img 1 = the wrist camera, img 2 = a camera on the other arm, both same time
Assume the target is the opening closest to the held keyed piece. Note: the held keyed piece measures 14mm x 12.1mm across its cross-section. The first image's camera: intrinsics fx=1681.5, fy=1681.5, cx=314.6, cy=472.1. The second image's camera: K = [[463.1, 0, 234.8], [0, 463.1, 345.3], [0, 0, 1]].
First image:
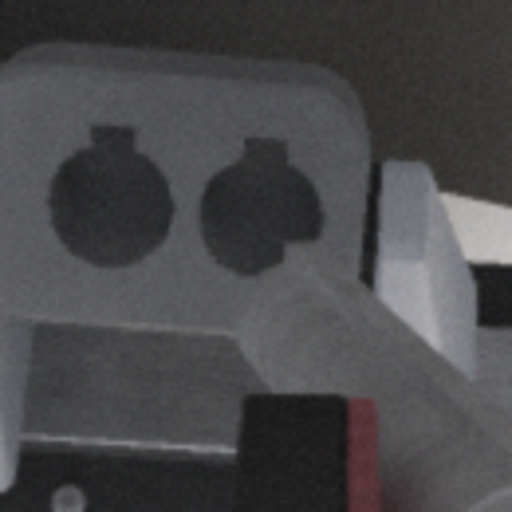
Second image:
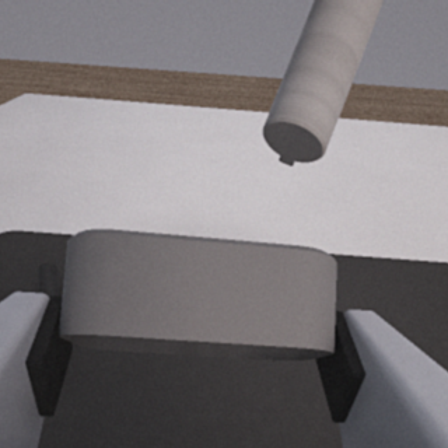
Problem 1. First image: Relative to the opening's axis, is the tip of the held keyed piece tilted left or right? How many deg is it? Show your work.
Tip at [291, 318]
30 mm back along its center line: [397, 432]
If it were straight, that would be at [288, 429]
The difference has a component of 110.7 px right
At about 11.93 px/mm, that's 110.7 / 11.93 = 9.3 mm
Its tail end leans asin(9.3 / 30) = 18° that way, so its tip points left
Answer: 18° left
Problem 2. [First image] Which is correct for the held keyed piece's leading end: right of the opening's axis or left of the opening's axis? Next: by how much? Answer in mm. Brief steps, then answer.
Tip at [291, 318], opening at [260, 218]
Gap along the axis ≈ 21.5 mm
Pushed straight in, it lands at [292, 258]
Its miss has a component of 35.0 px right
Scale that way ≈ 9.02 px/mm
Offset = 35.0 / 9.02 = 3.9 mm
Answer: 3.9 mm right
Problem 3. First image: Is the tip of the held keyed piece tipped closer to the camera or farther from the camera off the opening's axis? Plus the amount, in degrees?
0°
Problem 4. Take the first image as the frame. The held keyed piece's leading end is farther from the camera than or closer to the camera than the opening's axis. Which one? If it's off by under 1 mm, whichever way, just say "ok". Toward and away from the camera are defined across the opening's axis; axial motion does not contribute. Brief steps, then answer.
The first image: tip at [291, 318], opening at [260, 218]
The second image: tip at [292, 143], opening at [261, 265]
Let g be the gap along the axis, d the offset away from the first image's camera, and s the offset to the right in the first image
s ≈ 3.9 mm
In the first image it looks 9.4 mm out along the axis: 0.25 g + 0.97 d - 0.04 s = 9.4
In the second image it looks 21.7 mm out along the axis: 0.96 g + 0.27 d - 0.04 s = 21.7
Solving: g = 21.6 mm, d = 4.3 mm
Answer: Farther
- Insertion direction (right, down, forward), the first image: [0.00, -0.39, 0.92]
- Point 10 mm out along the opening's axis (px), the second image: [264, 212]
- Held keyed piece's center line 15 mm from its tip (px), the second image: [321, 71]
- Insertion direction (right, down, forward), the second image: [-0.05, 0.99, -0.10]
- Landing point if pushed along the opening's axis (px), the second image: [288, 261]
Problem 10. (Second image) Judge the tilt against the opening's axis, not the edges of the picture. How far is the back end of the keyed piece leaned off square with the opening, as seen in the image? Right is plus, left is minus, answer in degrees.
18°
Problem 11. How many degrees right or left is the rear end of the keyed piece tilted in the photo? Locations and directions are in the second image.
18° right.
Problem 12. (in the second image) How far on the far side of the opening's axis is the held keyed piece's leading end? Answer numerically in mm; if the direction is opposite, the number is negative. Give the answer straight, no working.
-3.4
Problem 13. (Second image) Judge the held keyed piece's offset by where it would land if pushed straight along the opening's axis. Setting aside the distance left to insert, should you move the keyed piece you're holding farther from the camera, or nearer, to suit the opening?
Farther
